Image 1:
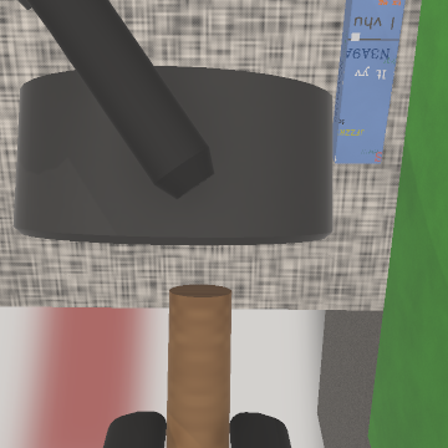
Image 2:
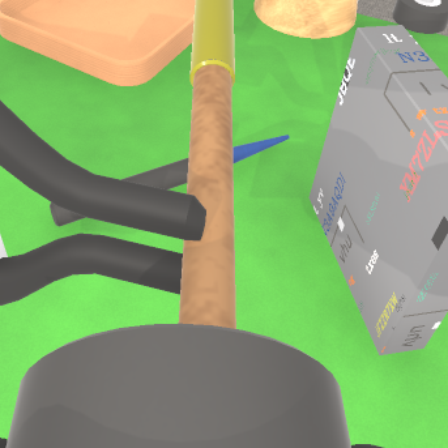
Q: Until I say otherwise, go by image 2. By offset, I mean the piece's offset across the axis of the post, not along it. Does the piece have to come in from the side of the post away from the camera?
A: No
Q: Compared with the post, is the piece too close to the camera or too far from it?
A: Too close
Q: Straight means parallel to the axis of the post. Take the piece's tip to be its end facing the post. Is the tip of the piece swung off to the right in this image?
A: No.
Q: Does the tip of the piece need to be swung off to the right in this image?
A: Yes.
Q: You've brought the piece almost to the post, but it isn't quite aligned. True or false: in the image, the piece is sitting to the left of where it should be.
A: True
